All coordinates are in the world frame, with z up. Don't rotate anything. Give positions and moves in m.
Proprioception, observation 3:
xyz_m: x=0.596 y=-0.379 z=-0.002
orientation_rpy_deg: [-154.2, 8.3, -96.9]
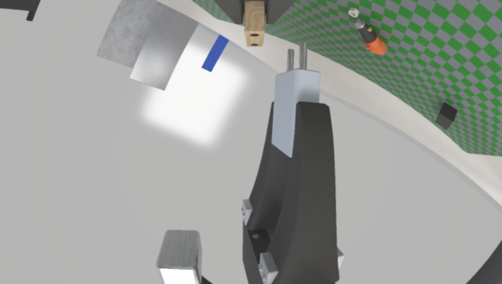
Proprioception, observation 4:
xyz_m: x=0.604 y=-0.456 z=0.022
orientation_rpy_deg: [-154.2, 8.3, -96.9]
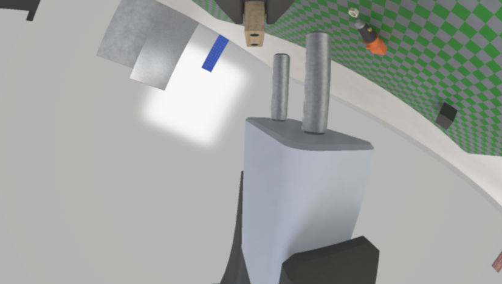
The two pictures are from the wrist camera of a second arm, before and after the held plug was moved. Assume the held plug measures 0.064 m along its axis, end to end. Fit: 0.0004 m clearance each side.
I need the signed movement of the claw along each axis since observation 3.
x=0.008 y=-0.077 z=0.024
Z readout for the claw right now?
0.022
